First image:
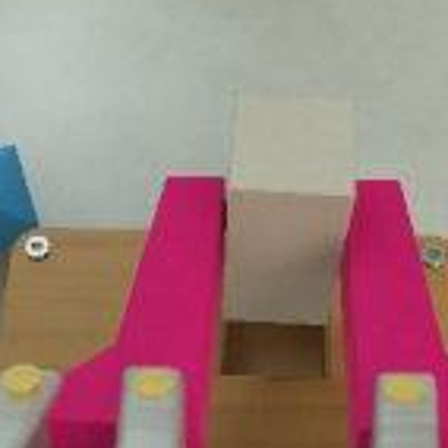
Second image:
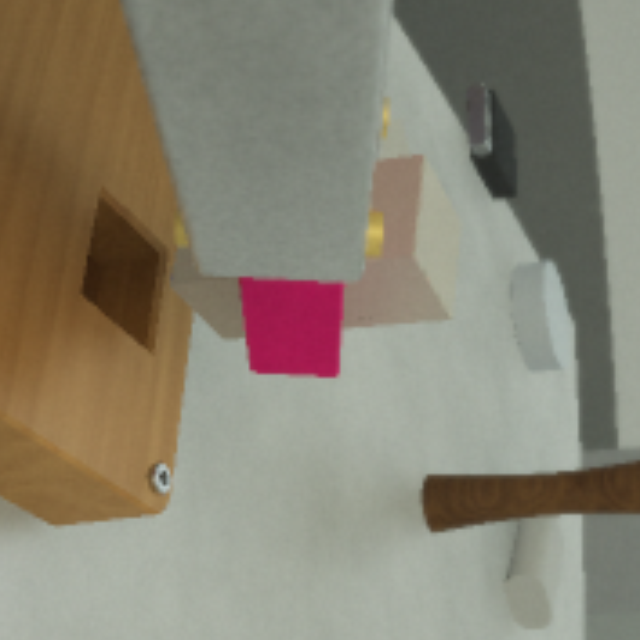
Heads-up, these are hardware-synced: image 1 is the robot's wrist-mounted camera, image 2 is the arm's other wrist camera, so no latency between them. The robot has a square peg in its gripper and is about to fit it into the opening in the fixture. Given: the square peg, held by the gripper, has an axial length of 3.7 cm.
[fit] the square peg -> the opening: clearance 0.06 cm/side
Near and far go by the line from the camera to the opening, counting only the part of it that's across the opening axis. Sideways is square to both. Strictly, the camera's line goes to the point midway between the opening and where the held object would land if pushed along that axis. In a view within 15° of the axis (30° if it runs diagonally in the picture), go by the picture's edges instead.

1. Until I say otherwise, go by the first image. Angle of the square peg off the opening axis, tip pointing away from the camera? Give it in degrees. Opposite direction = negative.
-1
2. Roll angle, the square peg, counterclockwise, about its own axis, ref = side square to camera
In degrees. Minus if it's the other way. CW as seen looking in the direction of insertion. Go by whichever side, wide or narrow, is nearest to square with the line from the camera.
5
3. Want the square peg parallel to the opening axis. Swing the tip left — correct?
no
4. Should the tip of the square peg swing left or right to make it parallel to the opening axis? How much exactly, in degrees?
4 degrees right
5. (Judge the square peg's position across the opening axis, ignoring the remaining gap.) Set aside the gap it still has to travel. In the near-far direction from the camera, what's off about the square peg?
It's too far from the camera.
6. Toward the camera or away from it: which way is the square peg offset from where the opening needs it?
Away
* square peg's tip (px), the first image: (275, 278)
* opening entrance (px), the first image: (274, 327)
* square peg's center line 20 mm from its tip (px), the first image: (283, 210)
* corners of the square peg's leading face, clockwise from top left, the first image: (226, 233), (325, 239), (325, 325), (222, 320)
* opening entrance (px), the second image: (127, 270)
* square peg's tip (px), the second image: (205, 266)
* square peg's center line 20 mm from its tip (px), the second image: (327, 250)
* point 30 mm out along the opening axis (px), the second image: (306, 231)
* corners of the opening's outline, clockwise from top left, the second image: (104, 192), (165, 252), (151, 347), (85, 292)
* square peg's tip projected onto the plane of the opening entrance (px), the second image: (138, 280)
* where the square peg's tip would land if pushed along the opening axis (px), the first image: (274, 311)
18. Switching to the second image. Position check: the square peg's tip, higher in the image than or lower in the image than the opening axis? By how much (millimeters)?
1.9 mm lower
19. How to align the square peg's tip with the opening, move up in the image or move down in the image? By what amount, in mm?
1.9 mm up
